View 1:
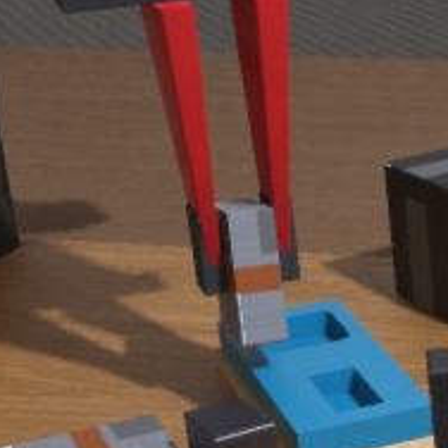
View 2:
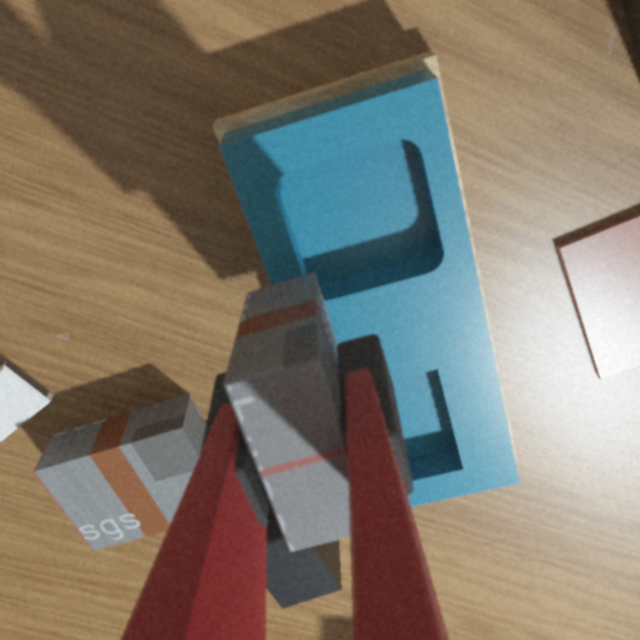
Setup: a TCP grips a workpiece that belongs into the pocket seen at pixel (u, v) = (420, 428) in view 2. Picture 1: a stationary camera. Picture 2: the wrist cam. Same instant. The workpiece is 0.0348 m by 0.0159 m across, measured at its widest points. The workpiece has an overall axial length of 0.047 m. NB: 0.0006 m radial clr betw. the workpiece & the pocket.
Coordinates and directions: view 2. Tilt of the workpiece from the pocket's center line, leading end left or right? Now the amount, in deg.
left, 1°

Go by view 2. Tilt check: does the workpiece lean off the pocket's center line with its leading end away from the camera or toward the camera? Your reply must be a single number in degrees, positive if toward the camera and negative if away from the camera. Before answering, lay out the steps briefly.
Leading end at (303, 350)
30 mm back along its center line: (303, 411)
If it were straight, that would be at (303, 434)
The difference has a component of 20.8 px toward the camera
At about 4.11 px/mm, that's 20.8 / 4.11 = 5.1 mm
Its tail end leans asin(5.1 / 30) = 10° that way, so its leading end points away from the camera
Answer: -10

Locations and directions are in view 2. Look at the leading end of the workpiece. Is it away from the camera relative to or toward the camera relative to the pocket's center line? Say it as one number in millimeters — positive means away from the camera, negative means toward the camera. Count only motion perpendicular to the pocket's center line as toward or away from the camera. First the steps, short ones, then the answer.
View 2: leading end at (303, 350), pocket at (420, 428)
View 1: leading end at (254, 335), pocket at (345, 389)
Let g be the gap along the axis, d the offset away from view 2's camera, and s the offset to the right in view 2
s ≈ -26.2 mm
In view 2 it looks -23.0 mm out along the axis: 0.65 g + 0.75 d + 0.08 s = -23.0
In view 1 it looks 22.7 mm out along the axis: 0.92 g - 0.39 d + 0.04 s = 22.7
Solving: g = 10.2 mm, d = -36.7 mm
Answer: -36.7
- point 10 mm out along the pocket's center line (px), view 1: (342, 362)
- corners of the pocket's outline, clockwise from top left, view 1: (307, 376), (353, 366), (384, 402), (336, 413)
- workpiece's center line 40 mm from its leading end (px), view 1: (241, 225)
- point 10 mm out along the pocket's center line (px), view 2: (426, 454)
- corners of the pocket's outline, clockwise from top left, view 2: (373, 384), (437, 368), (463, 469), (404, 482)
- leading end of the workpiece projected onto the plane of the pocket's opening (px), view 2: (303, 327)
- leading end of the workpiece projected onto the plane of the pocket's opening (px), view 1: (258, 362)

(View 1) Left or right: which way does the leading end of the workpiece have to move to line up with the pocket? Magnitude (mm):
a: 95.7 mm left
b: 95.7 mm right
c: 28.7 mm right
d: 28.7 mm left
c
